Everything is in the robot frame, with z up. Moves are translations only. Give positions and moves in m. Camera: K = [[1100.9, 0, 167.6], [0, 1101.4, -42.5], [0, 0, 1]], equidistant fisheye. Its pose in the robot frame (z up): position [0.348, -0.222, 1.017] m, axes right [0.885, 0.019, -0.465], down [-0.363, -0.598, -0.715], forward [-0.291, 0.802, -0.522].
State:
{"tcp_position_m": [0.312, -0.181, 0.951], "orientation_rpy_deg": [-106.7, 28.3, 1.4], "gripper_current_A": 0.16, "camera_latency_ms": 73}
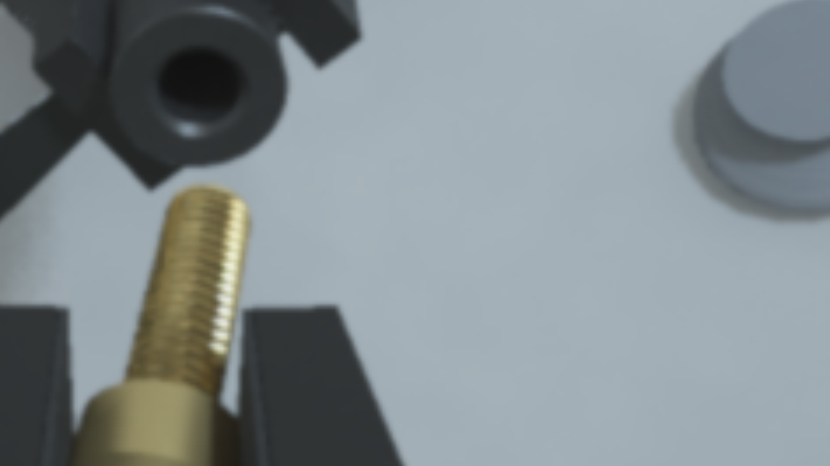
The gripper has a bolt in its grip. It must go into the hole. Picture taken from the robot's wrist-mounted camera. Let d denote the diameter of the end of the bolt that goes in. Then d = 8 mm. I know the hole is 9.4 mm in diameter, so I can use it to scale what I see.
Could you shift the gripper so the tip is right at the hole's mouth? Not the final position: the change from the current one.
[-0.004, 0.024, -0.007]
